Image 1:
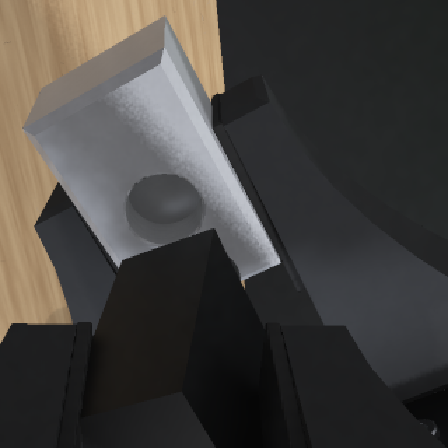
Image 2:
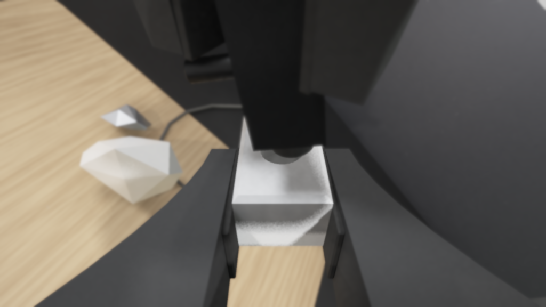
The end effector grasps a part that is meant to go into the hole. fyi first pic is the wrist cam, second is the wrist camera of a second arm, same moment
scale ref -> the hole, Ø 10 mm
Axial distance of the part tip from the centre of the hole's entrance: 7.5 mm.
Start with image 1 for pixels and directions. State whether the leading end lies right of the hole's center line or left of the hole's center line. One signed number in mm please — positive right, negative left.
5

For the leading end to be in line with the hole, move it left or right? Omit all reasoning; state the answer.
left

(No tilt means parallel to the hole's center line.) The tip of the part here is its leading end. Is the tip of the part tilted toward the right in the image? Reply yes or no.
yes

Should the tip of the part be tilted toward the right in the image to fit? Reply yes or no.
no

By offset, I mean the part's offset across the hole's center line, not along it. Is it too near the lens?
No

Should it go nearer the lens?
Yes

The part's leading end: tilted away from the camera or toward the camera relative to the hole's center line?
toward

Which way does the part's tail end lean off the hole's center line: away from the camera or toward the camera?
away
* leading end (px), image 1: [205, 276]
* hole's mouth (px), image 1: [164, 211]
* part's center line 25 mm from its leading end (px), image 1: [177, 418]
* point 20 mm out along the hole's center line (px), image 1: [162, 295]
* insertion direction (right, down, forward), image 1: [0.00, -0.57, 0.82]
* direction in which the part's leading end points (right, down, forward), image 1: [0.15, -0.60, 0.79]
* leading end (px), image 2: [293, 143]
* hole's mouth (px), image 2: [281, 148]
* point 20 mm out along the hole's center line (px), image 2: [283, 66]
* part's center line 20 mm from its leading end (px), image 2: [279, 39]
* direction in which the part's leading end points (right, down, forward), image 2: [0.15, 0.76, 0.64]
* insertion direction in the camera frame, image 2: [0.00, 0.74, 0.67]
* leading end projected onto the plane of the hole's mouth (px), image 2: [291, 170]
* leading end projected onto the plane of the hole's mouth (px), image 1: [203, 247]

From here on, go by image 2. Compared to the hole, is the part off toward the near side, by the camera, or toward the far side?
Toward the near side, 7 mm.

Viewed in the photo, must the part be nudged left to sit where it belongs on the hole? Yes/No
Yes

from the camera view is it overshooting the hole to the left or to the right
to the right
